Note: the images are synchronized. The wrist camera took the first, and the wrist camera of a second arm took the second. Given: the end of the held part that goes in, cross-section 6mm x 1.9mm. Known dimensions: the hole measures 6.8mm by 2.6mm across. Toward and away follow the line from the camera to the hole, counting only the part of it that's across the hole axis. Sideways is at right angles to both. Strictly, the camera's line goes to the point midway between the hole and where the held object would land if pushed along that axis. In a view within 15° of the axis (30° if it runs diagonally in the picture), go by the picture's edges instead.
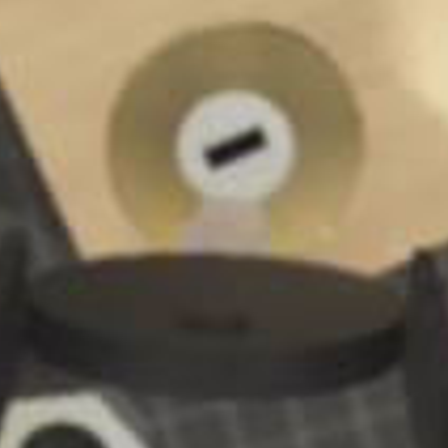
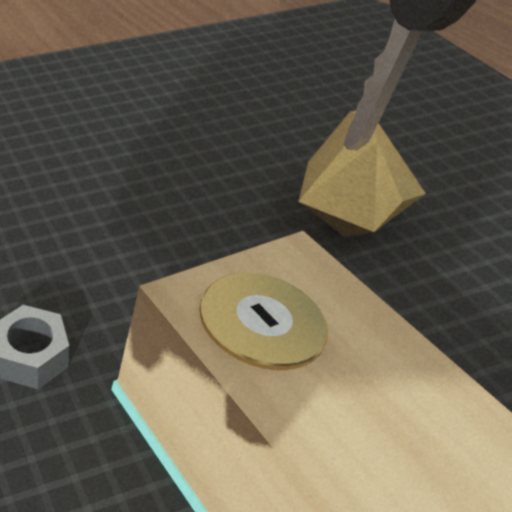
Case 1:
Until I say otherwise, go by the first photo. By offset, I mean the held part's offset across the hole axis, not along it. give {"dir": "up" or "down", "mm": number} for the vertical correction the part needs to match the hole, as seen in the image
{"dir": "down", "mm": 2.6}
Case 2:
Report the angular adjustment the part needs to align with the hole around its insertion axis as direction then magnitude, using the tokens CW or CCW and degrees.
CCW 27
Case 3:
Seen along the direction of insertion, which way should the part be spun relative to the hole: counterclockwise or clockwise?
It should be spun counterclockwise.
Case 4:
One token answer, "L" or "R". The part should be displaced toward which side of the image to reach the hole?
R
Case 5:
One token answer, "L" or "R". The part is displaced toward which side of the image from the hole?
L
